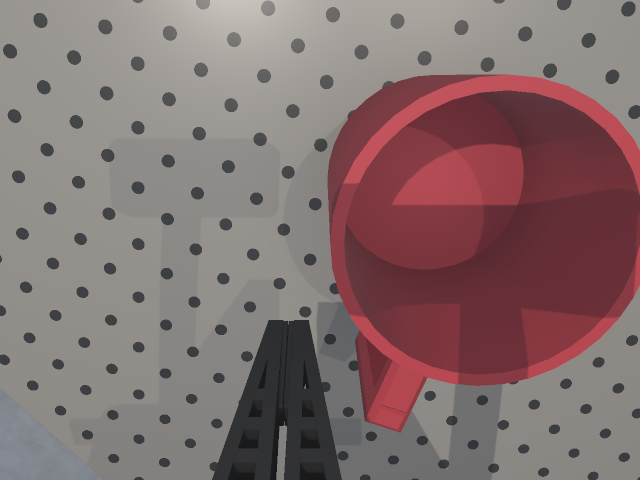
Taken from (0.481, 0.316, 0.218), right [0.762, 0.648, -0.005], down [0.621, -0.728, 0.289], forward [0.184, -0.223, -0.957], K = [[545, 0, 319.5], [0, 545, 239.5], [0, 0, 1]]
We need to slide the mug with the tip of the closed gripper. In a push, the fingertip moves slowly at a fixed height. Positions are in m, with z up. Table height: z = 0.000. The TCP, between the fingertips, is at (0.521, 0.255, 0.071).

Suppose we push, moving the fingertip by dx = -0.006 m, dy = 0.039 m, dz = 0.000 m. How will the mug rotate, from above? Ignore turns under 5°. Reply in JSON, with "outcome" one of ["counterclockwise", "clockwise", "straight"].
{"outcome": "clockwise"}

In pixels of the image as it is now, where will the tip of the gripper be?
(361, 221)

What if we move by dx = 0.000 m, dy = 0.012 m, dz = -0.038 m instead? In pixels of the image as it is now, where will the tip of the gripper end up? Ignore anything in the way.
(317, 259)
